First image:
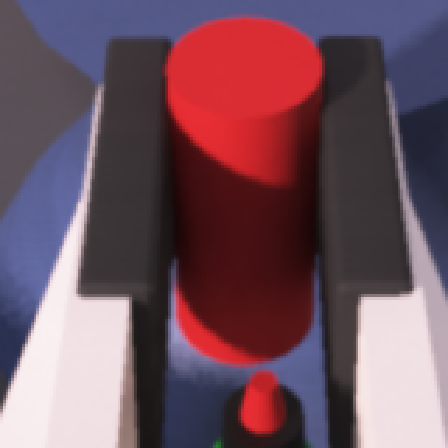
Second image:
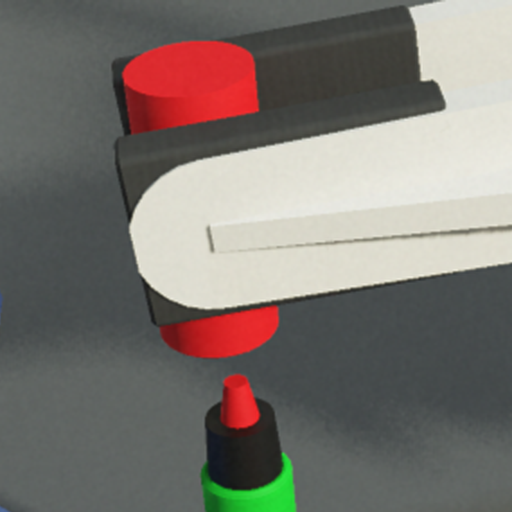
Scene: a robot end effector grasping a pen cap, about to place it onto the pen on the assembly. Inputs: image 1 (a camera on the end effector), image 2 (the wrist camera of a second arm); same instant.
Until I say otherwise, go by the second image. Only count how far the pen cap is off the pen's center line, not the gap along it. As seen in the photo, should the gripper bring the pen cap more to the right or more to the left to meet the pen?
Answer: It should bring it more to the right.
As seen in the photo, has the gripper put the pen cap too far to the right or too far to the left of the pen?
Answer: It has put it too far to the left.
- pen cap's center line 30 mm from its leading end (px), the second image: (190, 82)
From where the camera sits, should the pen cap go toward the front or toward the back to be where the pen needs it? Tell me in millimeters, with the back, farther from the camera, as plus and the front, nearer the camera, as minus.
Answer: +1.8 mm
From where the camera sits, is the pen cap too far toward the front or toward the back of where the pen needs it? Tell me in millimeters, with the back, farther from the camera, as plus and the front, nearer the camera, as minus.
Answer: -1.8 mm
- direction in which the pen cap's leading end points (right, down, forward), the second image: [0.09, 0.79, 0.61]
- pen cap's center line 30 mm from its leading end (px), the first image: (244, 78)
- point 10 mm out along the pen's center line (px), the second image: (227, 309)
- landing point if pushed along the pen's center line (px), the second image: (227, 391)
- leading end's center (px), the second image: (219, 326)
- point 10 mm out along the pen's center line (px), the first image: (264, 313)
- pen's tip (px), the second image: (235, 381)
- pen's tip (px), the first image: (263, 381)
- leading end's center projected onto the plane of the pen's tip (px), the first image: (245, 372)
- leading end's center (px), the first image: (245, 312)
